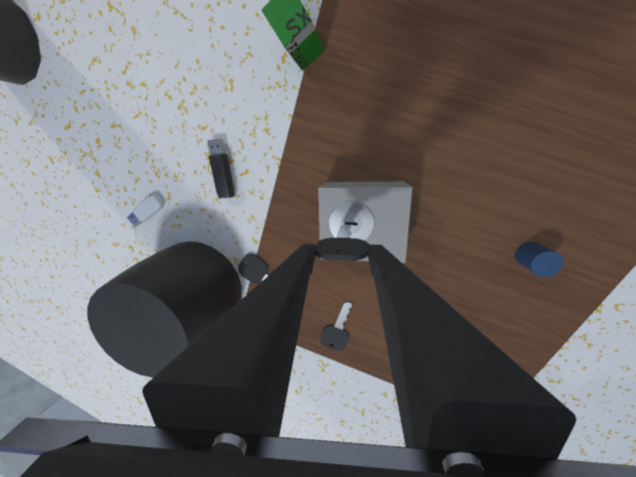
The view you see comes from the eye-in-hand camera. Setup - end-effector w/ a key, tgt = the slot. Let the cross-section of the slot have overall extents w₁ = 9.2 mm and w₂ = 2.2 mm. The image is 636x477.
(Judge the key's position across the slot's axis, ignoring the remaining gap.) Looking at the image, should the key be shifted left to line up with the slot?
No

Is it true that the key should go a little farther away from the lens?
No
